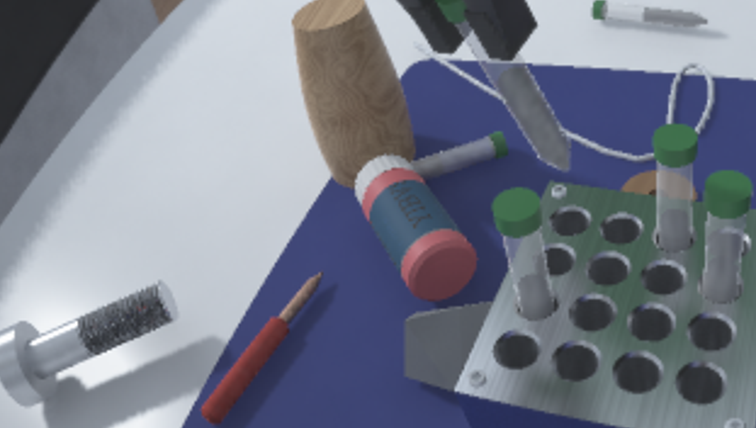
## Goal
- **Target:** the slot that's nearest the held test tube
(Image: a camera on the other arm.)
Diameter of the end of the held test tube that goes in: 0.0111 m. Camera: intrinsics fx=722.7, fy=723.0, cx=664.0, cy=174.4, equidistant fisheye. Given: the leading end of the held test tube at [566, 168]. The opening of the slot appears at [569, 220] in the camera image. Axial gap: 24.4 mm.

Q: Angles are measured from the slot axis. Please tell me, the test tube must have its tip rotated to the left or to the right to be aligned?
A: To the left.
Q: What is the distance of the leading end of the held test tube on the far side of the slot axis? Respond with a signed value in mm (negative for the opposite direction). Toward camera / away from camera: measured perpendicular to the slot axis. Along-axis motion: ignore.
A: 0
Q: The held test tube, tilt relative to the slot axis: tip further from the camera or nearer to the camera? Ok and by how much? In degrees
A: 7.3° further
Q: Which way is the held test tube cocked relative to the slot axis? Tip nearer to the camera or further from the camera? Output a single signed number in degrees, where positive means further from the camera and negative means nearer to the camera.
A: 7.3
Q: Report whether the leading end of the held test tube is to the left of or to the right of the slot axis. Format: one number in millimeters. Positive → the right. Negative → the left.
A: 1
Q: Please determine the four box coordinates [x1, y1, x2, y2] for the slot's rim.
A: [551, 208, 587, 233]
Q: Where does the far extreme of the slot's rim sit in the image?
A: [568, 208]
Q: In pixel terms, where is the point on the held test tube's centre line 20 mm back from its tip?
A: [542, 128]
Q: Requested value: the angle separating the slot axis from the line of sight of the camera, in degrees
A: 45.5
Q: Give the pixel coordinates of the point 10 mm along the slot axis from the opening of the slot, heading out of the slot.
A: [567, 199]
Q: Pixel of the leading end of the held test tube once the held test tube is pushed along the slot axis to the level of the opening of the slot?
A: [572, 221]
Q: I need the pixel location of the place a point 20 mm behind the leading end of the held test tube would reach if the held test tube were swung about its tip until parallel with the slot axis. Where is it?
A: [560, 119]
